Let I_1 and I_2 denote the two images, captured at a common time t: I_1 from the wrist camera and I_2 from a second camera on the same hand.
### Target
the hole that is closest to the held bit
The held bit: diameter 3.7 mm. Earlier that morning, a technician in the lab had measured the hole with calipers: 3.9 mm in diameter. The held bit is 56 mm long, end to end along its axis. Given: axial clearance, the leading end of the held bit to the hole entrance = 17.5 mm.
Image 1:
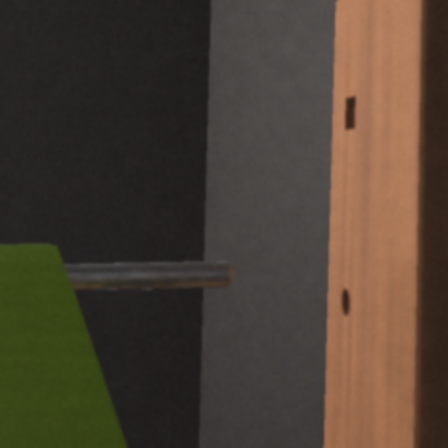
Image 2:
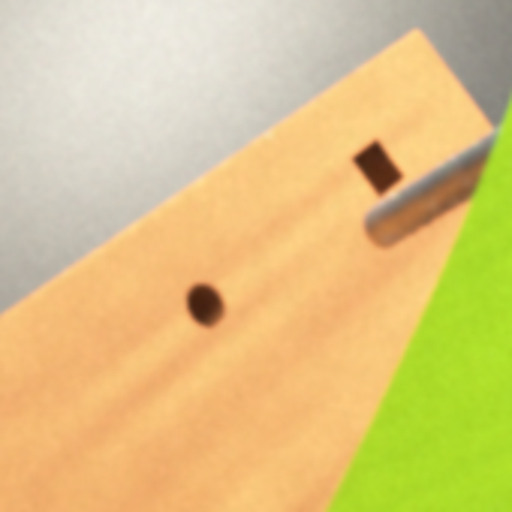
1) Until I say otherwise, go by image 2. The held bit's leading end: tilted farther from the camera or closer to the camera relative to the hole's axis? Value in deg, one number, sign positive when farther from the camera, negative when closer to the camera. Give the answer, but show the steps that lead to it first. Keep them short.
Leading end at (378, 229)
10 mm back along its center line: (453, 182)
If it were straight, that would be at (454, 171)
The difference has a component of 6.7 px closer to the camera
At about 8.12 px/mm, that's 6.7 / 8.12 = 0.8 mm
Its rear end leans asin(0.8 / 10) = 5° that way, so its leading end points farther from the camera
So: 5
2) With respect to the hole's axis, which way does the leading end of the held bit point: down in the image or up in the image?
up
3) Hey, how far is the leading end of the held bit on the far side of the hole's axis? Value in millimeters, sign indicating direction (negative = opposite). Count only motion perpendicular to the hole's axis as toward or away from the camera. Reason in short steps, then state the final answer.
Image 2: leading end at (378, 229), hole at (206, 305)
Image 1: leading end at (229, 274), hole at (345, 302)
Let g be the gap along the axis, d the offset away from image 2's camera, and s the offset downward in image 2
s ≈ 3.8 mm
In image 2 it looks 14.2 mm out along the axis: 0.67 g + 0.74 d - 0.01 s = 14.2
In image 1 it looks 15.5 mm out along the axis: 0.96 g - 0.04 d - 0.29 s = 15.5
Solving: g = 17.4 mm, d = 3.5 mm
So: 3.5
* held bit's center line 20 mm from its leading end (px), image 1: (90, 277)
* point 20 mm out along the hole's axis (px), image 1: (206, 292)
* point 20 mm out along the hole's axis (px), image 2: (347, 194)
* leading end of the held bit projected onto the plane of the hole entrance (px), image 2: (255, 323)
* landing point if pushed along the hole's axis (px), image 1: (354, 283)
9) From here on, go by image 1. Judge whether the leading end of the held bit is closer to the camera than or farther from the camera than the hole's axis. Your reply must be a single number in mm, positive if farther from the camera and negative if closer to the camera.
-4.2
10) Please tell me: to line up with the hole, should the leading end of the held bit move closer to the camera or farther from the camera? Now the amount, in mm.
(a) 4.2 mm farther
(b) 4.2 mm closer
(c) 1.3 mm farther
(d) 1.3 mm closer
a
